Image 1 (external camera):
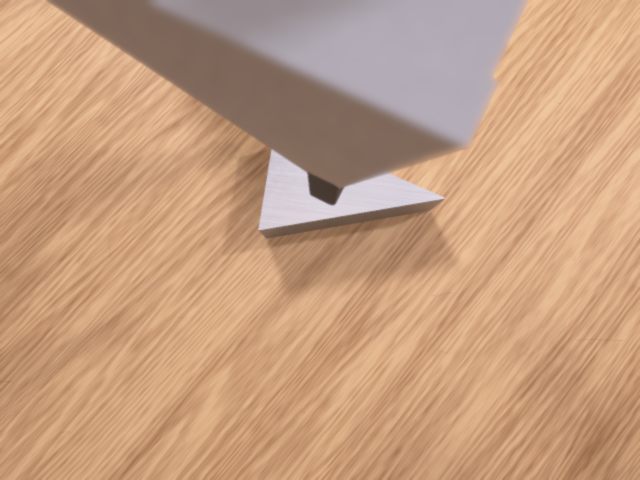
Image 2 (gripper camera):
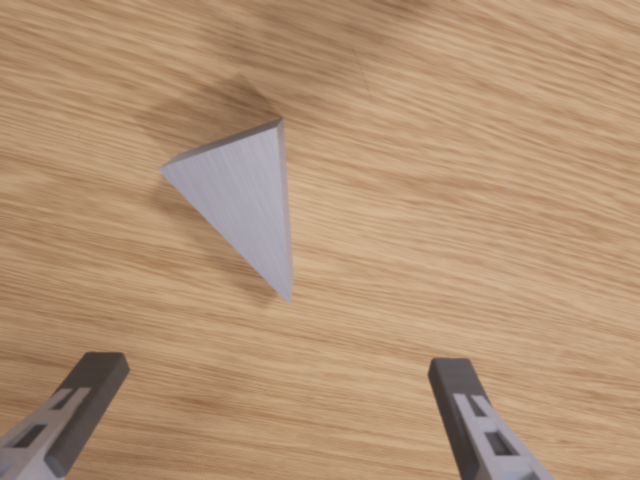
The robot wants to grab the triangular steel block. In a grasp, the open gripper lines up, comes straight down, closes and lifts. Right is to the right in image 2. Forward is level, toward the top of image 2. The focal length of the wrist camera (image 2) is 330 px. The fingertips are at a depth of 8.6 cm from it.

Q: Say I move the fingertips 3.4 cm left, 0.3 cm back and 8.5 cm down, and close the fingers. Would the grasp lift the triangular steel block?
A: Yes.

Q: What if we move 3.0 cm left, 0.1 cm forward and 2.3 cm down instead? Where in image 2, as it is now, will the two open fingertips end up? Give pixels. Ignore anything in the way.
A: (72, 299) and (316, 303)

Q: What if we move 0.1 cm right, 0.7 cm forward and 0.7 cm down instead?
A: (138, 321) and (431, 327)
